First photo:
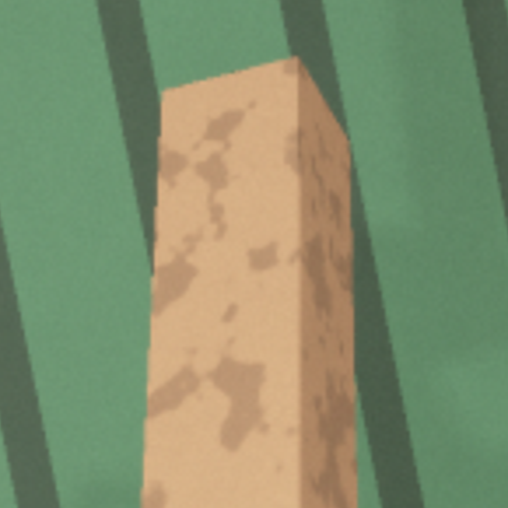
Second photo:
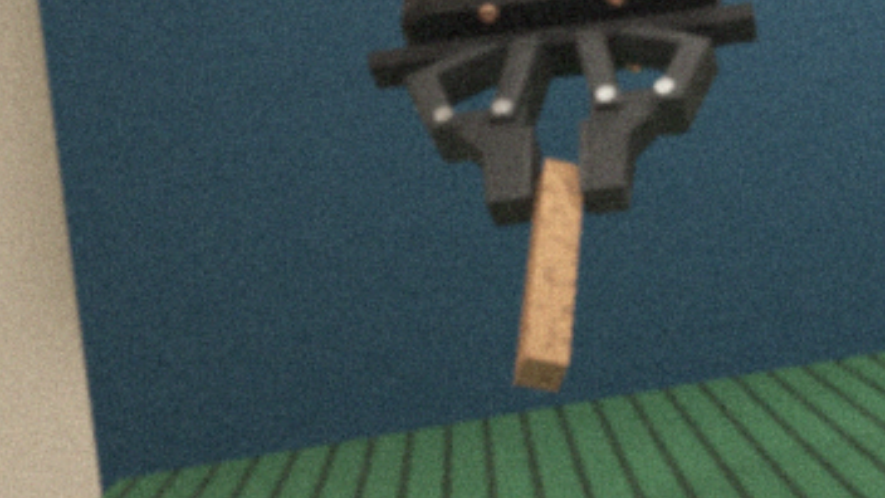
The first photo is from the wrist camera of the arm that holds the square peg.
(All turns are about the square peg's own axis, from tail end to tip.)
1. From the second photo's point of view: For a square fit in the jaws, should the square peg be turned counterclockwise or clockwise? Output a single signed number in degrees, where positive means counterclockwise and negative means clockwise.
26
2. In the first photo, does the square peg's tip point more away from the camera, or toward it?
away
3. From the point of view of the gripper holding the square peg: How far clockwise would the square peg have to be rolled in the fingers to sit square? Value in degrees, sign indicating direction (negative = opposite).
26
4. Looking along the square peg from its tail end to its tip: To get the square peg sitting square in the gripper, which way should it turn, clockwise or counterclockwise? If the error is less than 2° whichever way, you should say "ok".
clockwise
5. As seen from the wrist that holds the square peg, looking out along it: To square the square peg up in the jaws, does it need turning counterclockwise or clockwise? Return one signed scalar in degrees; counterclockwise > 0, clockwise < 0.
-26
